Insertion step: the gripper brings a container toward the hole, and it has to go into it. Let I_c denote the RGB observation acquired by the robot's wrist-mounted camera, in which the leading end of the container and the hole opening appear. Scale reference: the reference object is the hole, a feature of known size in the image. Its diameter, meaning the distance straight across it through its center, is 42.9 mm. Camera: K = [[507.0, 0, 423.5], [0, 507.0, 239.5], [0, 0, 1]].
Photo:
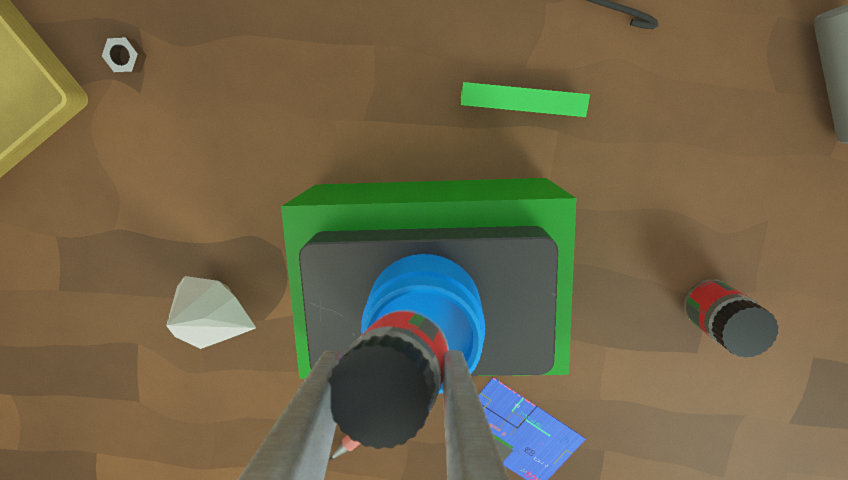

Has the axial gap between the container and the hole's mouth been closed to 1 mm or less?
no
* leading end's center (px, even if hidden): [406, 350]
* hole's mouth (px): [422, 342]
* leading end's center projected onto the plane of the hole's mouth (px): [408, 340]
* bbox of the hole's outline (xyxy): [370, 294, 473, 388]
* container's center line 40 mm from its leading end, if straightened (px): [399, 409]
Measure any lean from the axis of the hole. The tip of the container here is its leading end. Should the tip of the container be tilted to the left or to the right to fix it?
The tip should be tilted to the left.
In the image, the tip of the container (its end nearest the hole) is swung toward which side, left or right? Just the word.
right
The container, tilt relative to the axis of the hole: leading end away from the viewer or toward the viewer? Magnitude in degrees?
away, 9.9°
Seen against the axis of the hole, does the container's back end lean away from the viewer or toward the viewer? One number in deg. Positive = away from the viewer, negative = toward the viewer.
-9.9
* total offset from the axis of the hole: 5.8 mm
